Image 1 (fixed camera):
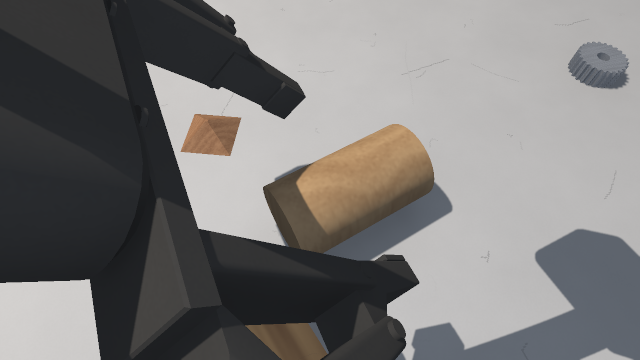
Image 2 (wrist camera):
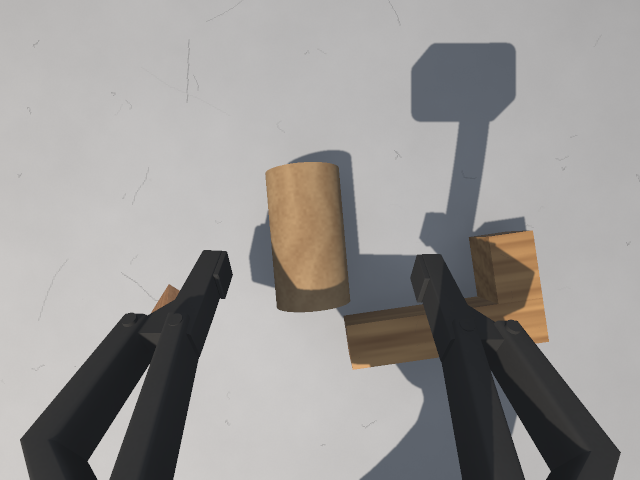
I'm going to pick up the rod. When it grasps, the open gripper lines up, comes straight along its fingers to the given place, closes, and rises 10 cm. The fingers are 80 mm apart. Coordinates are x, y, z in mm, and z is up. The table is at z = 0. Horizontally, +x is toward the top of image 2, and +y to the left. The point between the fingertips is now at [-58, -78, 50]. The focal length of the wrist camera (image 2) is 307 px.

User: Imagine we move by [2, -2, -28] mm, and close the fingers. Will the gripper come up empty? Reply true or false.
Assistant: false
